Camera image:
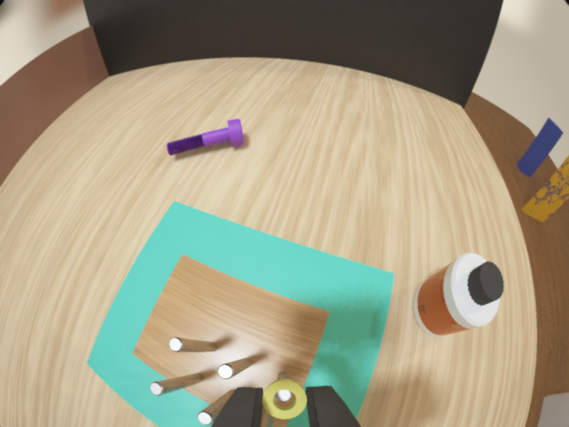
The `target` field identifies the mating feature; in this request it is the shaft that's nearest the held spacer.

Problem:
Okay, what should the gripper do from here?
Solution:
It's lined up and straight, so guide it straight on.
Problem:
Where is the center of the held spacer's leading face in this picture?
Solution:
(284, 397)
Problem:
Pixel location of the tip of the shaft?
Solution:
(283, 394)
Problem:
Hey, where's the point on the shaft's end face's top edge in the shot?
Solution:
(283, 388)
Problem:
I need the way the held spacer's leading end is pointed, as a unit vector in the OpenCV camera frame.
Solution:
[0.00, 0.55, 0.83]
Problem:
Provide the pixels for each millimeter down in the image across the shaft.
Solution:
2.4
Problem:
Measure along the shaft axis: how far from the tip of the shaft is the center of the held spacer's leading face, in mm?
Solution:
Hard to tell when looking along the axis: probably 1 to 12 mm. A side view would help.
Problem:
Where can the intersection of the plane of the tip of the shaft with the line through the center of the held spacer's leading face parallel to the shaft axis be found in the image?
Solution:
(284, 394)
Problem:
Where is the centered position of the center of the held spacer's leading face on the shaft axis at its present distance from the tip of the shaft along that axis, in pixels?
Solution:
(283, 397)
